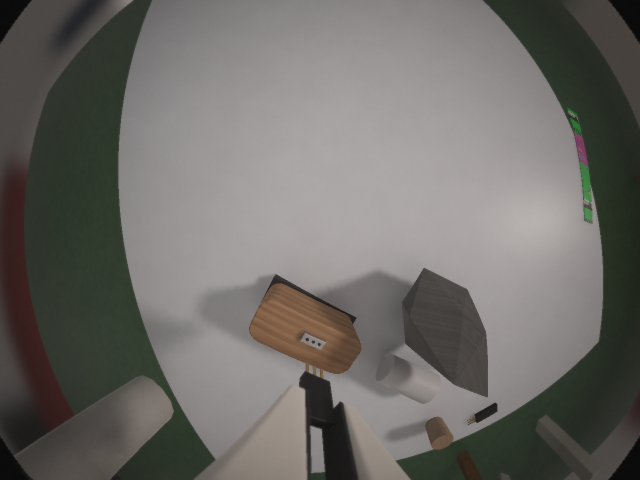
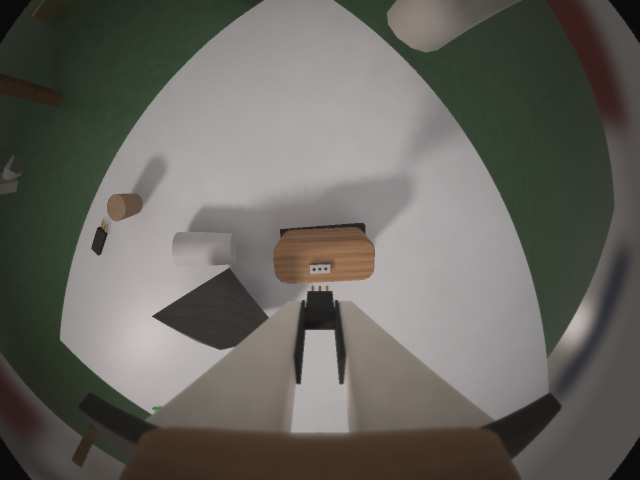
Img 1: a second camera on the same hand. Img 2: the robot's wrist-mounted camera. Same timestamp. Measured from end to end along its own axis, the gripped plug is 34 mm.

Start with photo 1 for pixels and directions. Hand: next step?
Twist the gripped plug 3° anticlockwise, as seen from its back end. Then guide it straight in.
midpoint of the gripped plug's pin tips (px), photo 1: [314, 367]
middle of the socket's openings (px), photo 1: [313, 342]
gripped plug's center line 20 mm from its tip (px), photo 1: [315, 397]
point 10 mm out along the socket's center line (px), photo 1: [313, 351]
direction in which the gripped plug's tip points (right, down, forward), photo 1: [-0.04, -0.07, 1.00]
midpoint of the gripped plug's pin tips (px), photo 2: [319, 286]
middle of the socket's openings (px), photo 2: [319, 269]
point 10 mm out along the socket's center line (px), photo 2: [319, 276]
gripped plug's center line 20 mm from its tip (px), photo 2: [319, 307]
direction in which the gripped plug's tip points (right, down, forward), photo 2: [0.00, -0.25, 0.97]
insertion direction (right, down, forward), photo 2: [0.00, -0.25, 0.97]
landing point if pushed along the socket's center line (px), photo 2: [319, 269]
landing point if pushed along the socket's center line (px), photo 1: [313, 342]
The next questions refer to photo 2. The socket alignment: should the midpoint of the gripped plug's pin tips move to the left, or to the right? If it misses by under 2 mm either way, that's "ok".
ok
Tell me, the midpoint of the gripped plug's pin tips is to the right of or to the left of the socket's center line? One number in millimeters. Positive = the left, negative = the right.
0.0
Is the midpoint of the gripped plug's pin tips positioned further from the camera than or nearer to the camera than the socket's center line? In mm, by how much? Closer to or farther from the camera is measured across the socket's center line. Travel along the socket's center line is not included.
0.1 mm further
